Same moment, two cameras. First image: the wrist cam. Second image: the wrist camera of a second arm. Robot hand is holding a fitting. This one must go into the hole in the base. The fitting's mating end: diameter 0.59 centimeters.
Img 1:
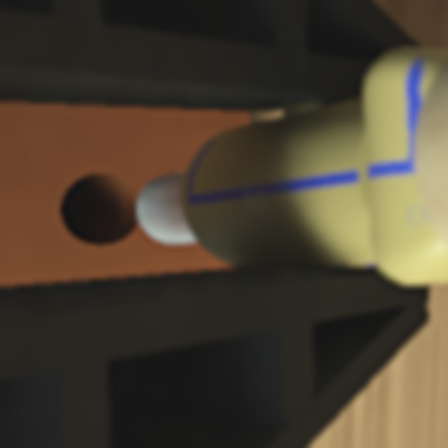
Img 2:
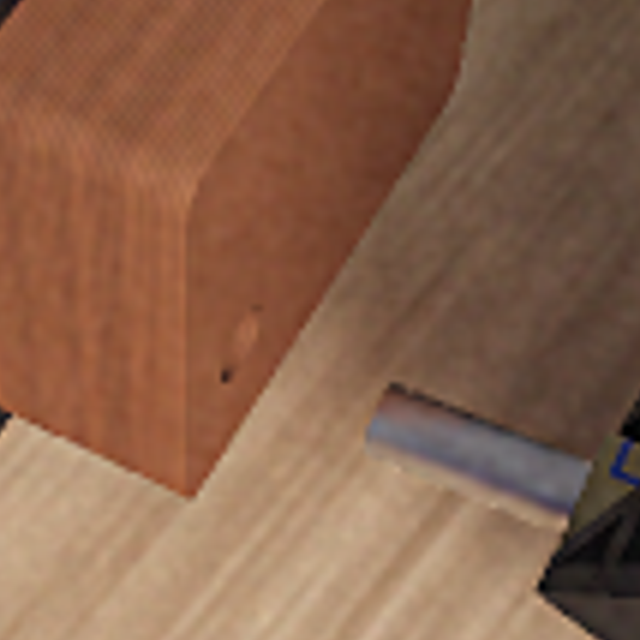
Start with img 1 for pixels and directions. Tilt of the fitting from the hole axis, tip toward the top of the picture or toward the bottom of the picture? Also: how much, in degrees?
3° down

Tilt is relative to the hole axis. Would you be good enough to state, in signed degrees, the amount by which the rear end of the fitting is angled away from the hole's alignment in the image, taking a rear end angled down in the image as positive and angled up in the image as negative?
-3°

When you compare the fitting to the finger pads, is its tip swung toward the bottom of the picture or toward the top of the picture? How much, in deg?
3° down

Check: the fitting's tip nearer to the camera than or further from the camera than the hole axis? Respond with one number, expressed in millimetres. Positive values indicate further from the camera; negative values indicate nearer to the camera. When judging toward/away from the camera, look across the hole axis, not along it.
+1.7

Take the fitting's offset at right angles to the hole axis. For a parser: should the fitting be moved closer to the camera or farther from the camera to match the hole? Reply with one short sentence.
It should be moved closer to the camera.

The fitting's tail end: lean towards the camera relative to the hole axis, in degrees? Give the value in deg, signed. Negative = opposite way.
0
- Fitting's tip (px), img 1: (175, 208)
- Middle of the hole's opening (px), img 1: (102, 209)
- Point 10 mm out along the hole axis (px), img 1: (144, 209)
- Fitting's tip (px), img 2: (378, 418)
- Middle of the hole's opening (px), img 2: (241, 343)
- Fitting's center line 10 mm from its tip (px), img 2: (501, 468)
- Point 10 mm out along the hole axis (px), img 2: (358, 396)
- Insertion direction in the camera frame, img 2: [-0.87, -0.43, 0.24]
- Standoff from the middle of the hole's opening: 11.8 mm
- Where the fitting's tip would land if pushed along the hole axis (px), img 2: (241, 356)
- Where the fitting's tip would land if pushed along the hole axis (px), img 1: (123, 208)
